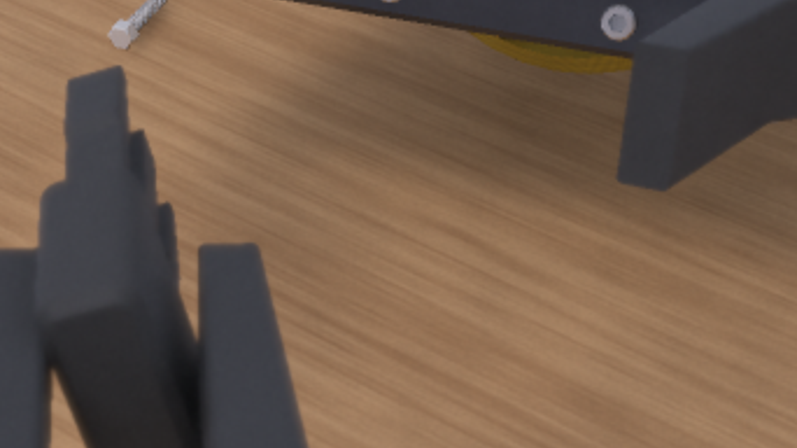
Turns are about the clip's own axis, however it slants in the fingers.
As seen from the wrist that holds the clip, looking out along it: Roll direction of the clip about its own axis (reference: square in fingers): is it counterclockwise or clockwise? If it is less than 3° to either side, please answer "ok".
counterclockwise
